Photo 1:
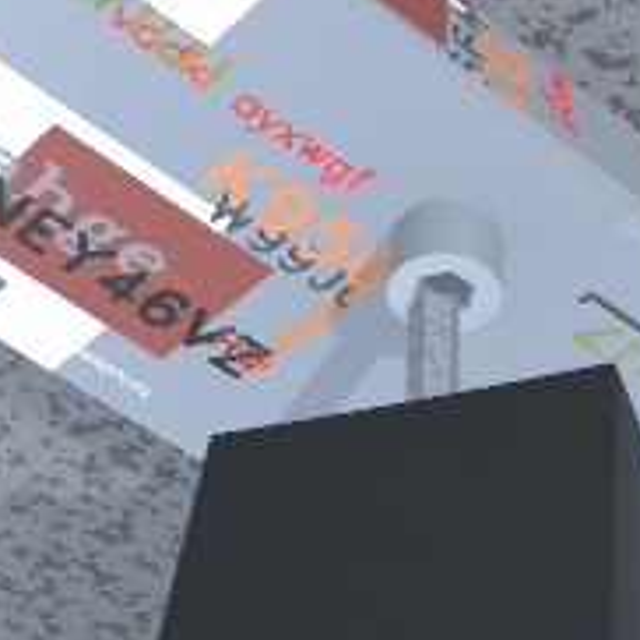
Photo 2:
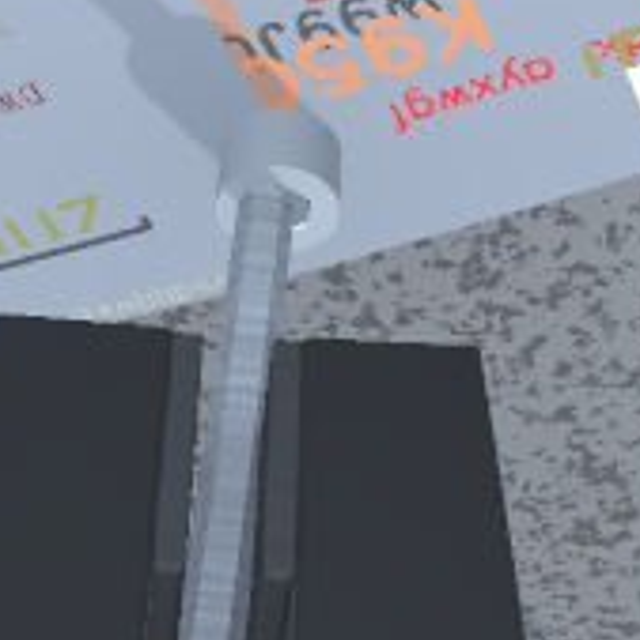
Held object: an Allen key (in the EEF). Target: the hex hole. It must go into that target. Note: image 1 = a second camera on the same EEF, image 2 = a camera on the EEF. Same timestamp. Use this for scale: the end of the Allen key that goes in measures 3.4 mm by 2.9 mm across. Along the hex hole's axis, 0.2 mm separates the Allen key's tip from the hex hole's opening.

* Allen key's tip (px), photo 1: (434, 306)
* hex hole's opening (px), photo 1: (444, 294)
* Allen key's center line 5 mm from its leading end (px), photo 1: (433, 365)
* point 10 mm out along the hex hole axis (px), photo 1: (438, 412)
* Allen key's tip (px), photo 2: (266, 200)
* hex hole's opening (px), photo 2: (277, 210)
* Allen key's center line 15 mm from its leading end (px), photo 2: (242, 397)
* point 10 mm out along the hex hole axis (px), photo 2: (268, 335)
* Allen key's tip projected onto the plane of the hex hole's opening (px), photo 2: (267, 198)
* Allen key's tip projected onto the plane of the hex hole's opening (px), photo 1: (434, 304)
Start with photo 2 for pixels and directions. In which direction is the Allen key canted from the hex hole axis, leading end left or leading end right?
right
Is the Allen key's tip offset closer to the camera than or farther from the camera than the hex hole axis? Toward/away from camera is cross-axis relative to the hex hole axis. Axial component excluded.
closer
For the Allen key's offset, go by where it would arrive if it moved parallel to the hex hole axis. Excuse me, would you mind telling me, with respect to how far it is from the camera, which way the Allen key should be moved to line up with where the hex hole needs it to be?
Farther from the camera
